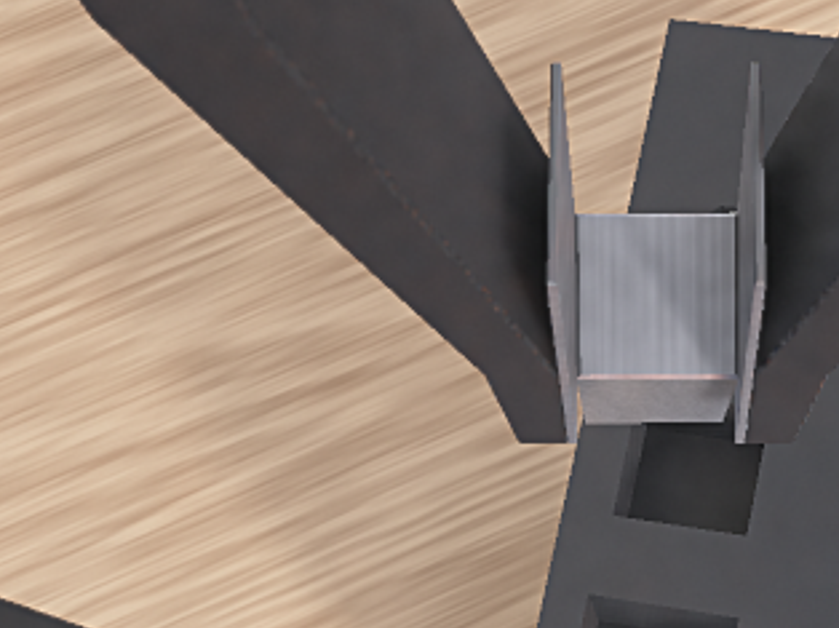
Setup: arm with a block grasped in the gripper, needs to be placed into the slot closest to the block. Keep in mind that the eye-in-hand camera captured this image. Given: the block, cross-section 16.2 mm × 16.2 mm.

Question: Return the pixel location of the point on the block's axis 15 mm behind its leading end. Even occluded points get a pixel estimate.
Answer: [654, 326]

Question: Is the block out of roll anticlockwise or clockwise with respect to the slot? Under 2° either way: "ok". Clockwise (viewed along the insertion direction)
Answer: anticlockwise

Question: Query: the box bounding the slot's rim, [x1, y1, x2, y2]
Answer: [612, 391, 770, 535]

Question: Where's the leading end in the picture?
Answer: [652, 354]

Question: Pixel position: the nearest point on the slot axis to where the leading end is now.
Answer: [675, 356]

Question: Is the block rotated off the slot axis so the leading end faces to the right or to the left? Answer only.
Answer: left

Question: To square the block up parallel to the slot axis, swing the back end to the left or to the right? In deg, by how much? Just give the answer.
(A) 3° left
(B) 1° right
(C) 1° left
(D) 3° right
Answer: A

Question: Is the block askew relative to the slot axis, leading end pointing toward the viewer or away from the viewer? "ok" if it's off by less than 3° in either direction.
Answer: away

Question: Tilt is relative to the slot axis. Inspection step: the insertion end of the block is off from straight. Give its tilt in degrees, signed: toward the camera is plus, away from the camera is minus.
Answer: -17°

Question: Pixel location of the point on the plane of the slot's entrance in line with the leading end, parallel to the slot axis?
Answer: [672, 459]

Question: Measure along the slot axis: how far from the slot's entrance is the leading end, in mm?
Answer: 30.7 mm

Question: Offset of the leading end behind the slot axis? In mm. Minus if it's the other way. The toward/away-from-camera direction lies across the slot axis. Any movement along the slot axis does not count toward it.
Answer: 0.9

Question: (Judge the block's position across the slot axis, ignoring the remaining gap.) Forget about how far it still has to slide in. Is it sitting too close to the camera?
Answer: No

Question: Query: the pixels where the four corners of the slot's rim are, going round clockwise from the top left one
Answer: [638, 391], [770, 409], [746, 535], [612, 515]

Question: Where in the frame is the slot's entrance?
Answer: [691, 462]
